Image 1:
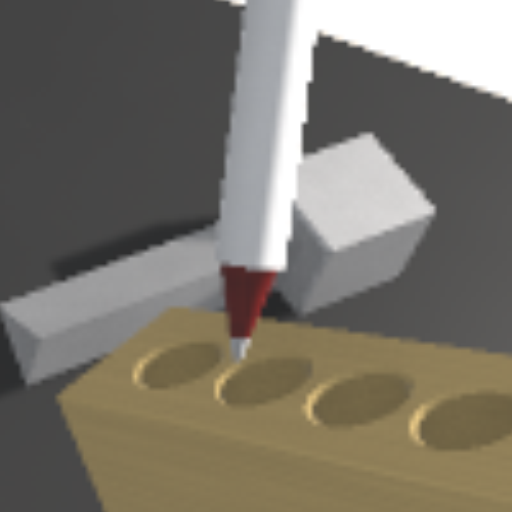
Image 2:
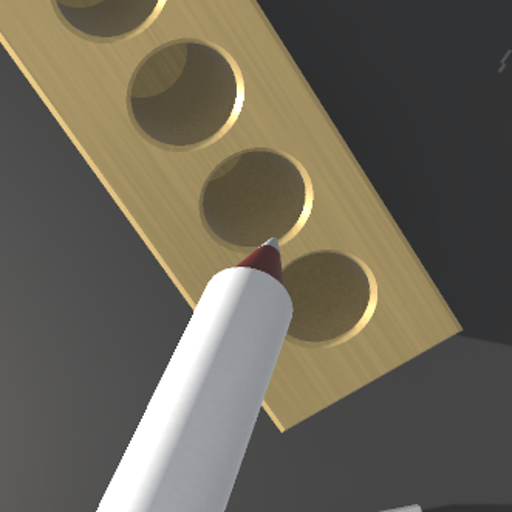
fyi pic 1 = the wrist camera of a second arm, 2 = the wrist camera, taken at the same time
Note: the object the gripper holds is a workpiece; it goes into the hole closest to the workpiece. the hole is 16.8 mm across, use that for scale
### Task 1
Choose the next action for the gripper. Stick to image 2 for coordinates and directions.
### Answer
Tilt the workpiece's tail end 26.9 degrees right and 11.4 degrees up in the image, pivoting on its leading end. Move the workpiece 3.1 mm left and 6.1 mm up in the image. Then guide it straight in.
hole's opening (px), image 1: [263, 378]
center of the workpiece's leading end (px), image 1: [236, 361]
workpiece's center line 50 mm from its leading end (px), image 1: [270, 95]
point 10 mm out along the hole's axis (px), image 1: [246, 332]
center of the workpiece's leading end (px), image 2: [274, 240]
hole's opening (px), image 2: [255, 201]
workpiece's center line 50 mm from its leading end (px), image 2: [190, 440]
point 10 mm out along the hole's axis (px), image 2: [274, 222]
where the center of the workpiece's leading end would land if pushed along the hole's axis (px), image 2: [270, 236]
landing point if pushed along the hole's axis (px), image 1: [239, 369]
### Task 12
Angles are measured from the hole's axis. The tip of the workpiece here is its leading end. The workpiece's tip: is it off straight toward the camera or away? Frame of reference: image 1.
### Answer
Toward, by 14.2°.
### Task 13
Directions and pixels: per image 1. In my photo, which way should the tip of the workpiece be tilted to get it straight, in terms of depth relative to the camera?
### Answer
Away from the camera
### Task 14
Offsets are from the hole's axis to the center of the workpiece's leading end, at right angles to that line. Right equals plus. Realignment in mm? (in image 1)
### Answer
3.5 mm
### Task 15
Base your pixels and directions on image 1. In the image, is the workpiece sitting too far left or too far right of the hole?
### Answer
Left
